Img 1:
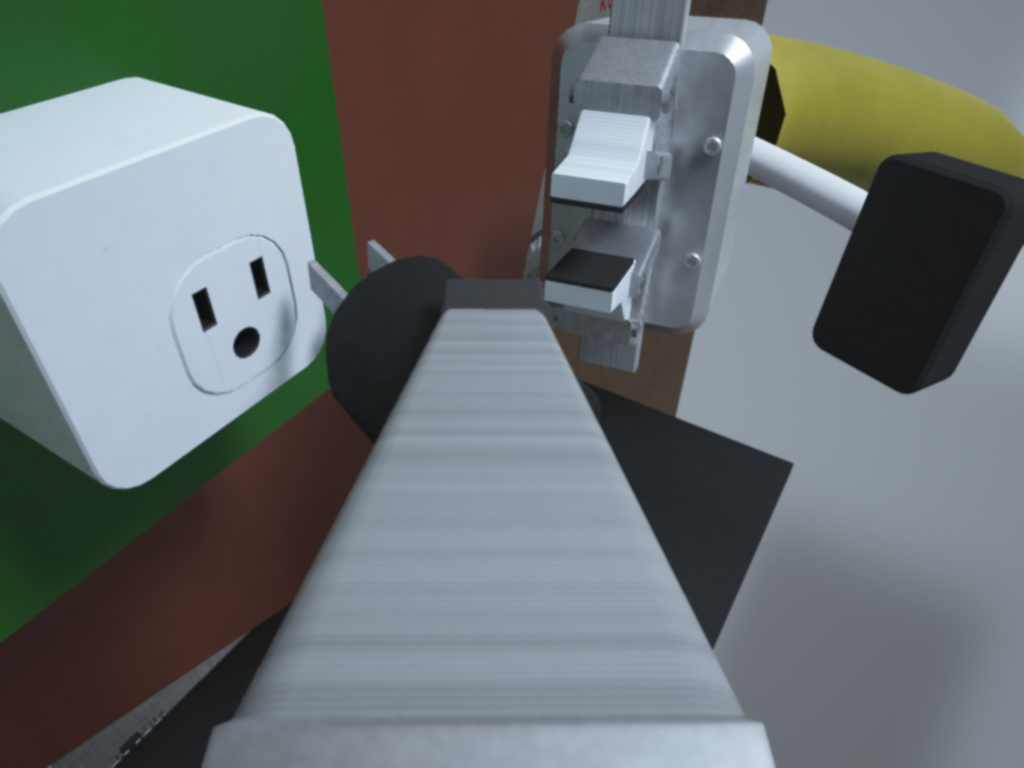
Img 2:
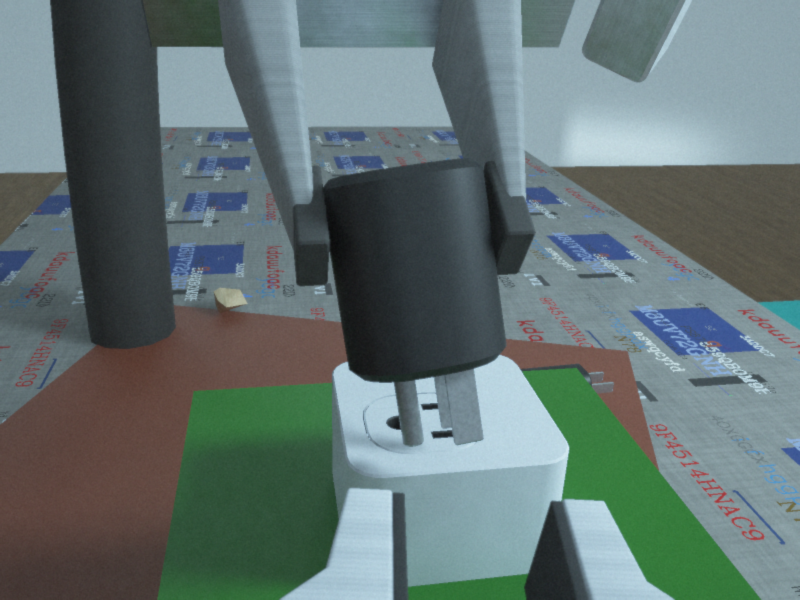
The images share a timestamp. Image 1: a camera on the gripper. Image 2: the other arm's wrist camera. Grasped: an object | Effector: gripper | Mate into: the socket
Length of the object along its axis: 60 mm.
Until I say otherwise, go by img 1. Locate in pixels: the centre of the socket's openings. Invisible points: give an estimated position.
(239, 317)
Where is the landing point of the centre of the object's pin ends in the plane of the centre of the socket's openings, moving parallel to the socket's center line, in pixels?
(313, 272)
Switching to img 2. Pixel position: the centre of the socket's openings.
(421, 420)
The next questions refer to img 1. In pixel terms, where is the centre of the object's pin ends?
(343, 284)
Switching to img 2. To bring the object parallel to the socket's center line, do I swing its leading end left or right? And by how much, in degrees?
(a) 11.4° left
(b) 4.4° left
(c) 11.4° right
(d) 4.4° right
a
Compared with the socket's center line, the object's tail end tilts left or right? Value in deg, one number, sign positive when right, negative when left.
-11.4
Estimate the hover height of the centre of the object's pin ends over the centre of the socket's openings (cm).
0.79
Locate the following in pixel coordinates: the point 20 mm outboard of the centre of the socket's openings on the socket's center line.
(425, 350)
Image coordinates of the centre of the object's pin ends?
(439, 438)
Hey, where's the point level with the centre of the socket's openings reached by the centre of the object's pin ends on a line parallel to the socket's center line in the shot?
(437, 467)
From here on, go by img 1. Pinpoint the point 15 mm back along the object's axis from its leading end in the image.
(384, 326)
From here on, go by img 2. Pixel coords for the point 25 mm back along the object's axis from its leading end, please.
(423, 329)
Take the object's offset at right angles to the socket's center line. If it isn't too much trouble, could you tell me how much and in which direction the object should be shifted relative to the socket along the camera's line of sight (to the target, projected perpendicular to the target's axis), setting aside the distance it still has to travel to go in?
18.7 mm away from the camera
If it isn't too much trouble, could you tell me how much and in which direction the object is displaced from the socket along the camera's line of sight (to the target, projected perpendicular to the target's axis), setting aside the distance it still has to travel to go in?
18.7 mm toward the camera
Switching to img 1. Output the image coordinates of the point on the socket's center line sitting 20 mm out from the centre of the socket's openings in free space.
(320, 352)
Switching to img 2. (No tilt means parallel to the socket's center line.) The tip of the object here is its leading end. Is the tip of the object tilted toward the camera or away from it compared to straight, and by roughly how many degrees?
Toward the camera, 16.2°
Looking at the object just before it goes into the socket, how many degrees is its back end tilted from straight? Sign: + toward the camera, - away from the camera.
-16.2°
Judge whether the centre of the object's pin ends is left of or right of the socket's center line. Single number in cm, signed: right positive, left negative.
0.44
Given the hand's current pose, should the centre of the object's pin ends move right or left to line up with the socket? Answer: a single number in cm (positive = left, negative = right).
0.44
